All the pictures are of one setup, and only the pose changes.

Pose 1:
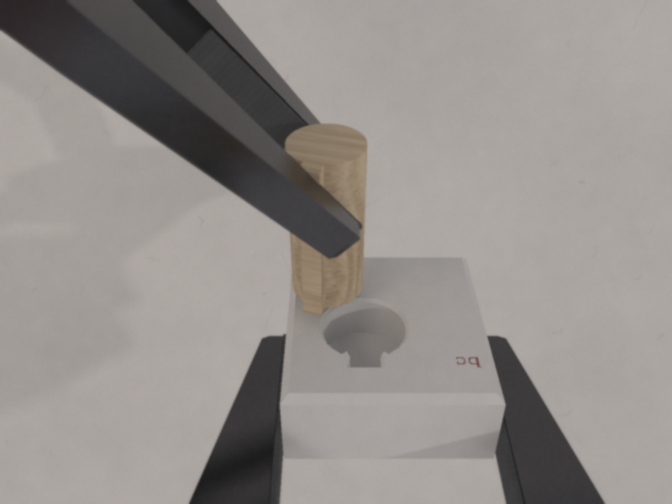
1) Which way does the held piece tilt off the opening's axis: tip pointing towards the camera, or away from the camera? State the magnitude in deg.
Away, 4°

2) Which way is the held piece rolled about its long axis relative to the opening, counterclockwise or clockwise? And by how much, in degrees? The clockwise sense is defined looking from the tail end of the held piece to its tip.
Clockwise, 17°

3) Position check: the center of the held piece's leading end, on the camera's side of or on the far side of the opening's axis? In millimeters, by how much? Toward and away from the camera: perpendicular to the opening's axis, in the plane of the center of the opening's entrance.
Far side, 10 mm

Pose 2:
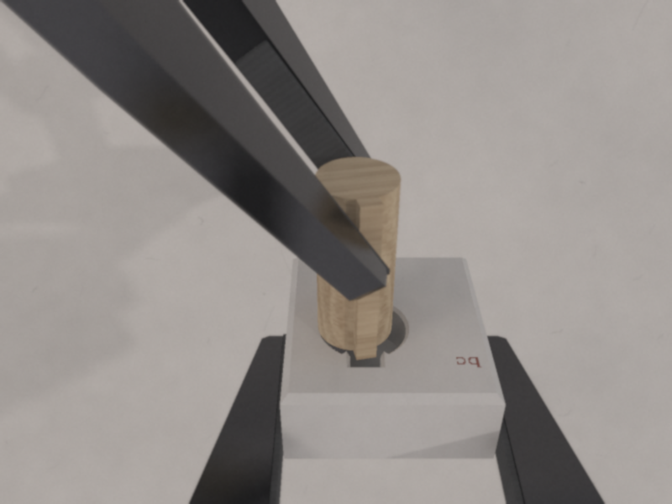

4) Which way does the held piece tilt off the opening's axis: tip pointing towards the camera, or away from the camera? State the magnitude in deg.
0°

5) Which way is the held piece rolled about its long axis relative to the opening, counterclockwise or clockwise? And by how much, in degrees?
Counterclockwise, 12°

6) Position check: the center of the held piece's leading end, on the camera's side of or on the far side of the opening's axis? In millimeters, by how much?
0 mm

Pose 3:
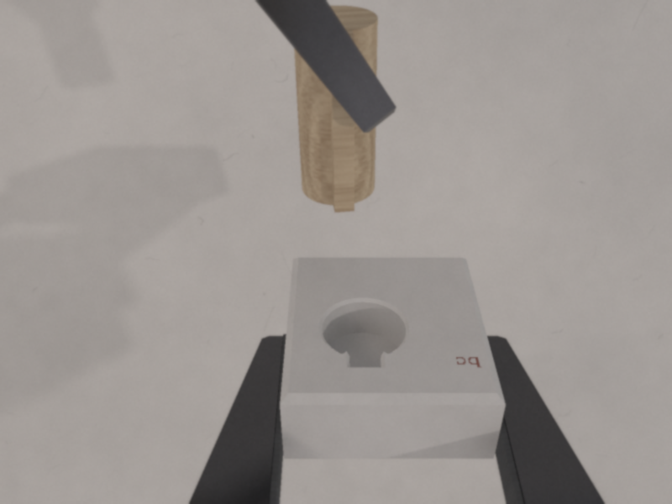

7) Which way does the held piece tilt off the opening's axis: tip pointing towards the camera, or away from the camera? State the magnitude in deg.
Away, 1°

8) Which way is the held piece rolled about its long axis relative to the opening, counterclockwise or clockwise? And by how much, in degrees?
Counterclockwise, 7°

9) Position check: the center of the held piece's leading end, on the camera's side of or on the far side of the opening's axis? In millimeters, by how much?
Far side, 17 mm

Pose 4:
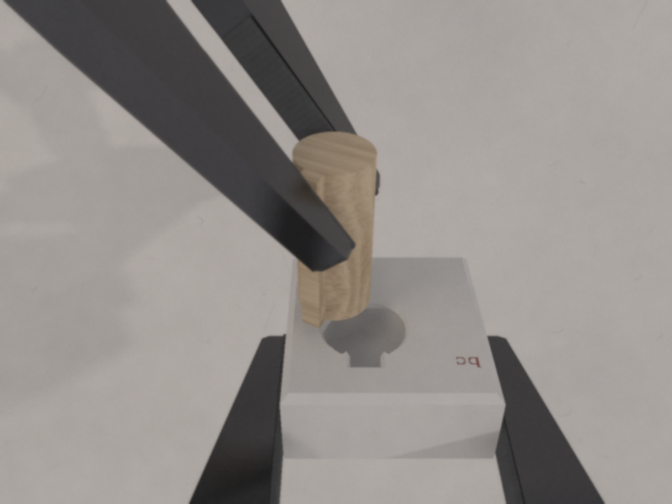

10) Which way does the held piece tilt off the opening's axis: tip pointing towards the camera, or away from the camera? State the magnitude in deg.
Away, 3°

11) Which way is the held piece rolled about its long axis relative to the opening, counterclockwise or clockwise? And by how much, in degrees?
Clockwise, 28°

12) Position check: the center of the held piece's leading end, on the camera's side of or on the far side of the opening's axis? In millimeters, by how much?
Far side, 6 mm

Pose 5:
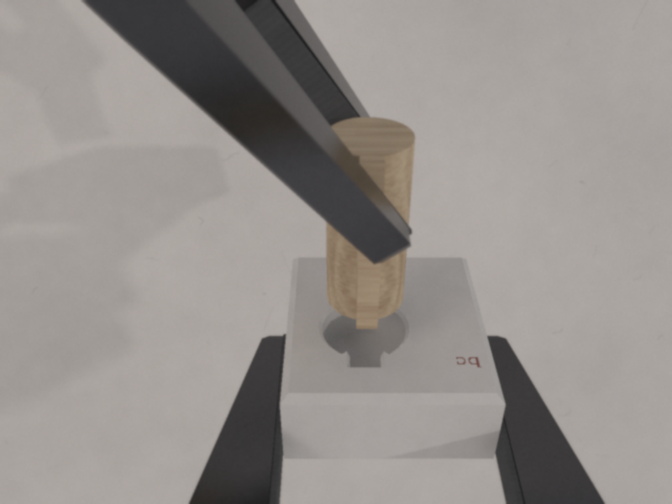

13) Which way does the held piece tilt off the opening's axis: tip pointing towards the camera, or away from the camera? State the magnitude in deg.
0°

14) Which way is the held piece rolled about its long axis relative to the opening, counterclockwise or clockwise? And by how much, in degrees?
0°

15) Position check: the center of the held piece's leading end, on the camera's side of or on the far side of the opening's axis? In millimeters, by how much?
0 mm

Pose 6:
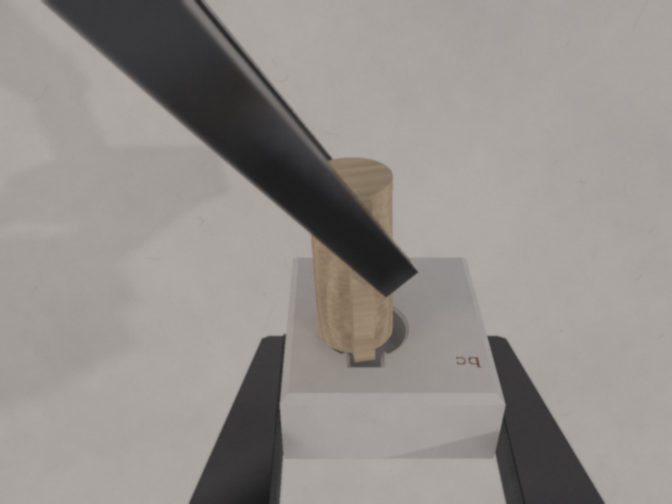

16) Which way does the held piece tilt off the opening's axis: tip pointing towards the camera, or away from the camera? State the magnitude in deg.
Towards, 1°

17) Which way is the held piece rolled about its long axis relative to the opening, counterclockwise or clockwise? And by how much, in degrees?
Counterclockwise, 9°

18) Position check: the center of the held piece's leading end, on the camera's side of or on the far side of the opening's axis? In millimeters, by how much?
Camera's side, 1 mm

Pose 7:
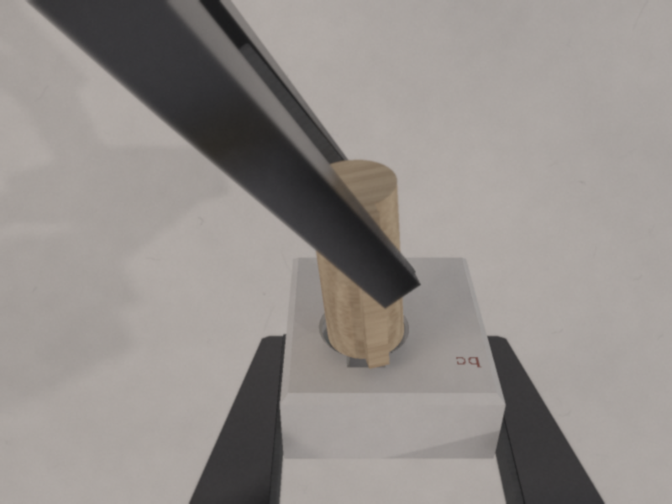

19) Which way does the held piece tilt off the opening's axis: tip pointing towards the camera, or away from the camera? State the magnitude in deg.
Away, 3°

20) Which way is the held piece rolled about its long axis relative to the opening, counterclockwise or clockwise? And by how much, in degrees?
Counterclockwise, 13°

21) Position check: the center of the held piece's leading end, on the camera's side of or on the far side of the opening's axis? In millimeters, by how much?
Camera's side, 4 mm
